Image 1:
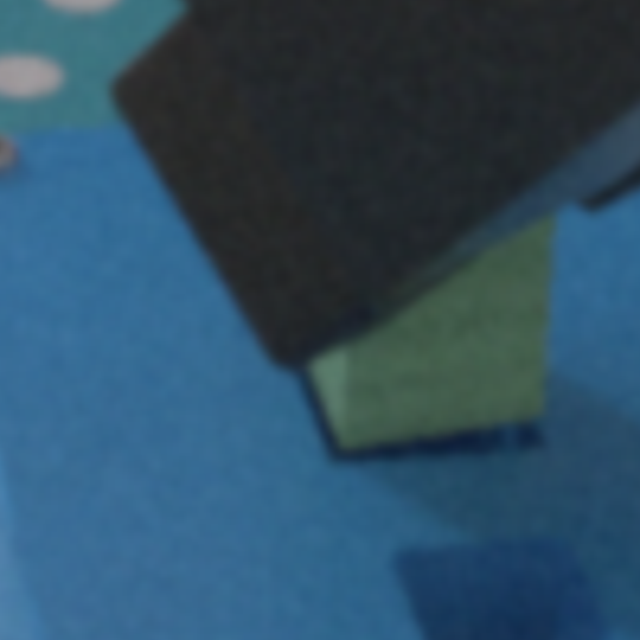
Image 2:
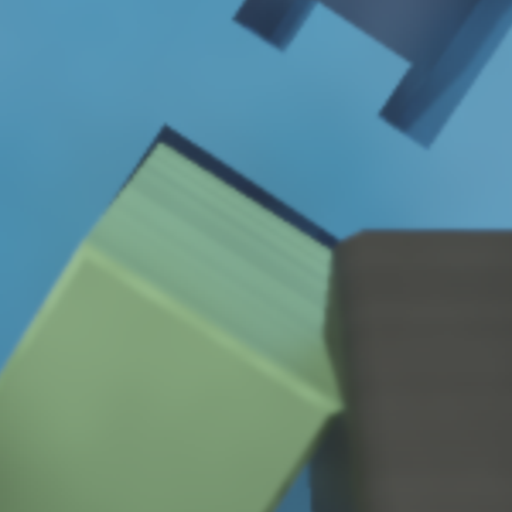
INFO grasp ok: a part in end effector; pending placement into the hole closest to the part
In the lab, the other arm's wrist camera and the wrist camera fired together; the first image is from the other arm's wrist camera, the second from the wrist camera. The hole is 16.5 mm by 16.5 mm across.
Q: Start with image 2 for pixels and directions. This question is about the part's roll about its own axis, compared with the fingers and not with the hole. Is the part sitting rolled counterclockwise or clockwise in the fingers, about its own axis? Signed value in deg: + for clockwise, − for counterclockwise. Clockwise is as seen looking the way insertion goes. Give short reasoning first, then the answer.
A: Across its tip, its midline runs from (111, 235) to (280, 343)
Square in the fingers, that would run from (96, 286) to (296, 292)
So it's rolled about 32° clockwise
Answer: 32
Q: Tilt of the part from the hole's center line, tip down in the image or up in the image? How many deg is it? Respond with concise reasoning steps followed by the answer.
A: Tip at (195, 289)
30 mm back along its center line: (142, 422)
If it were straight, that would be at (206, 410)
The difference has a component of 12.9 px down in the image
At about 18.78 px/mm, that's 12.9 / 18.78 = 0.7 mm
Its back end leans asin(0.7 / 30) = 1° that way, so its tip points up in the image
Answer: 1 degree up
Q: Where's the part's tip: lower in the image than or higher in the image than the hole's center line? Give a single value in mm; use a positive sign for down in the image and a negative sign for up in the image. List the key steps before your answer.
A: Tip at (195, 289), hole at (196, 282)
Gap along the axis ≈ 1.9 mm
Pushed straight in, it lands at (195, 283)
Its miss has a component of 1.5 px down in the image
Scale that way ≈ 13.81 px/mm
Offset = 1.5 / 13.81 = 0.1 mm
Answer: 0.1
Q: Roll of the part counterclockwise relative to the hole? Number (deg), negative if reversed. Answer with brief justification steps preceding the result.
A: Across its tip, its midline runs from (111, 235) to (280, 343)
Matched to the hole, that would run from (113, 232) to (279, 346)
So it's rolled about 2° counterclockwise
Answer: 2
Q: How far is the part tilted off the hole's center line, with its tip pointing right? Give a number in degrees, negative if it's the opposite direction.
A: 6
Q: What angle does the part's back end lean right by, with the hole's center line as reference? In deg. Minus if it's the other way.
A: -6
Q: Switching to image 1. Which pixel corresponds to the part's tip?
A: (415, 373)
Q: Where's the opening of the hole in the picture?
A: (412, 393)
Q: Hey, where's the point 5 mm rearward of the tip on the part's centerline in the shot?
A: (417, 321)
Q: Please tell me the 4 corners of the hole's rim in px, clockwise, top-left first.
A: (282, 340), (489, 326), (547, 448), (330, 464)
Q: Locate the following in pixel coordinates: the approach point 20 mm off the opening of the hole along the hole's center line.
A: (436, 164)
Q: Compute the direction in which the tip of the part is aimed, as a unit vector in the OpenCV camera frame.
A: [0.01, 0.82, 0.58]
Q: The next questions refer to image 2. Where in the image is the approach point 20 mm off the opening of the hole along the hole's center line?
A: (202, 352)
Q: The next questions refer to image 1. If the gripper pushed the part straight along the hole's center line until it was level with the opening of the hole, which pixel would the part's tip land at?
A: (412, 394)
